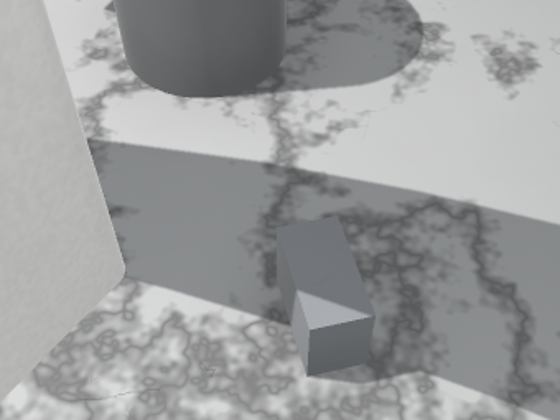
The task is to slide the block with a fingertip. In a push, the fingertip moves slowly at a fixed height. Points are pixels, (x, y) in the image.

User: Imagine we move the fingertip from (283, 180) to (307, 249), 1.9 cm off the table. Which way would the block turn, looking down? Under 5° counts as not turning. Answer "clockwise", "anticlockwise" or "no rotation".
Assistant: no rotation
